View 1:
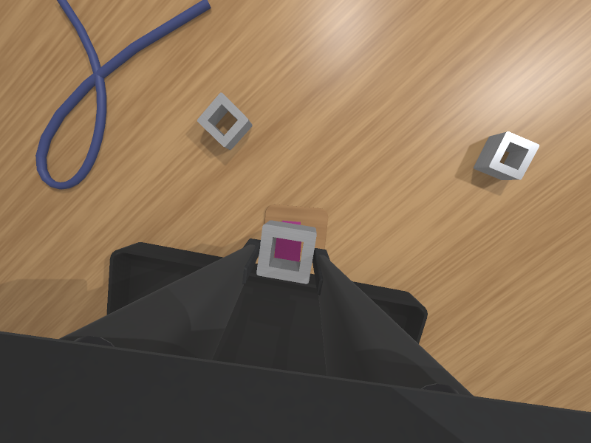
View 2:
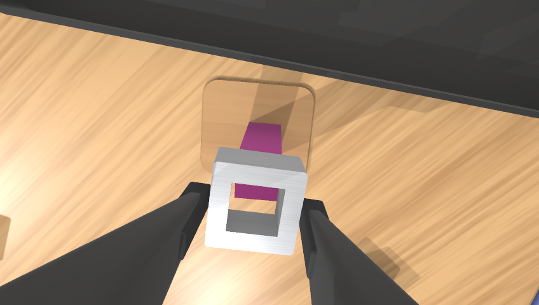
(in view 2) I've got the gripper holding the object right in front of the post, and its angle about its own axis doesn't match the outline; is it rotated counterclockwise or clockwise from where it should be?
It's rotated 4° clockwise from where it should be.
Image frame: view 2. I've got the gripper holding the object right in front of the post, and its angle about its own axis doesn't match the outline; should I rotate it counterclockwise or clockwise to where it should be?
Rotate it 4° counterclockwise.
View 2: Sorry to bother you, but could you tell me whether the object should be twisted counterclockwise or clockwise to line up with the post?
Counterclockwise
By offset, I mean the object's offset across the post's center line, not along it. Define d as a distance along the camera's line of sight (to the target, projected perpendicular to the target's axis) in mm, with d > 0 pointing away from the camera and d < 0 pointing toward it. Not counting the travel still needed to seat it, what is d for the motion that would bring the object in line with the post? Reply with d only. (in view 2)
-2.6
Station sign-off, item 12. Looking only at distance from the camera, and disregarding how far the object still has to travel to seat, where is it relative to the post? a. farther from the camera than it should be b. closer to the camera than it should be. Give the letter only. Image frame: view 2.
a
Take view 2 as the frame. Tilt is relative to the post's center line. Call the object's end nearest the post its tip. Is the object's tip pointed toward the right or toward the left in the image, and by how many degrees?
Toward the left, 4°
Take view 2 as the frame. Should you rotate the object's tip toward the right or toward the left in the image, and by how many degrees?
Toward the right, 4°
